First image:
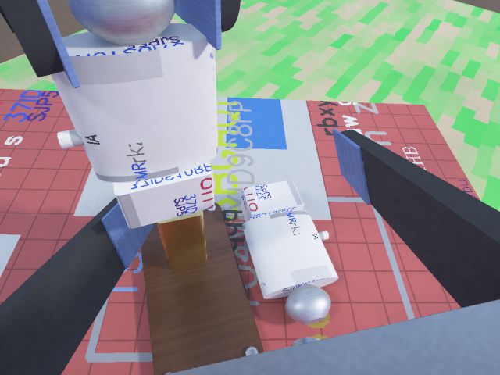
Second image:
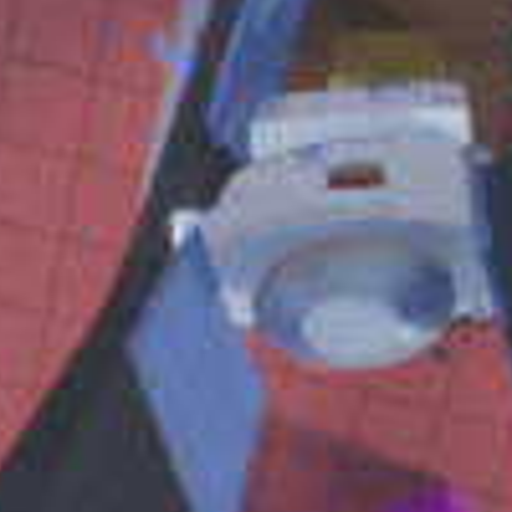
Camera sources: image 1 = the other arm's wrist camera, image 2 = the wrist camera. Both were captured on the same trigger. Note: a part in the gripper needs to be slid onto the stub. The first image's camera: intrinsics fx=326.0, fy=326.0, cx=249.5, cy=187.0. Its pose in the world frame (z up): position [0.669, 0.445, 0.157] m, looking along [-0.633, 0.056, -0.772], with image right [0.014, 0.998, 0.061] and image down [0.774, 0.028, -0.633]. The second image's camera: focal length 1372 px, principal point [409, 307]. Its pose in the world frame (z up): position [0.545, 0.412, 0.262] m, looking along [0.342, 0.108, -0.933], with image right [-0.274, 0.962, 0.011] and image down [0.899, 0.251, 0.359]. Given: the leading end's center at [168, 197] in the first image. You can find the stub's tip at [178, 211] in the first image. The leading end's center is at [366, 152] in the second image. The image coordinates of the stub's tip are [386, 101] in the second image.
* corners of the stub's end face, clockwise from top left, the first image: [153, 207], [199, 198], [203, 214], [156, 224]
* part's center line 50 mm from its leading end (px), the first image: [139, 70]
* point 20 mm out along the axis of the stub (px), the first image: [172, 179]
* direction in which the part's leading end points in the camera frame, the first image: [-0.05, 0.65, 0.76]
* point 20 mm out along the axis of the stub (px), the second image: [385, 132]
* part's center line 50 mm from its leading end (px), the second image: [358, 255]
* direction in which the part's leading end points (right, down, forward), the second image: [-0.01, -0.34, 0.94]
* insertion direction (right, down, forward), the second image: [-0.01, -0.36, 0.93]
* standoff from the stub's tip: 15 mm
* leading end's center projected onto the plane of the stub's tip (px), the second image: [368, 128]
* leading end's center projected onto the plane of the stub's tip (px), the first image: [173, 221]
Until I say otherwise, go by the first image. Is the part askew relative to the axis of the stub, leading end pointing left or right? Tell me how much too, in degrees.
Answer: 0°
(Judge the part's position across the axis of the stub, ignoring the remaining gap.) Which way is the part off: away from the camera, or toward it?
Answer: toward
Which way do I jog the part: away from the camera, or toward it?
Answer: away
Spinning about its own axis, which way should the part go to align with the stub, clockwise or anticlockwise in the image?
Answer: It should go clockwise.
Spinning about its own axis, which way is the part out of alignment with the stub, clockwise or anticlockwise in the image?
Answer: It's out anticlockwise.
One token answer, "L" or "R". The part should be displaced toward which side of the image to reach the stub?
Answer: R
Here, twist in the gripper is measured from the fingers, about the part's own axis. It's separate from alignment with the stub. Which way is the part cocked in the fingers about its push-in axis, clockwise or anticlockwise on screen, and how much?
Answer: clockwise, 12°
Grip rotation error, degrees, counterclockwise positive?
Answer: -12°
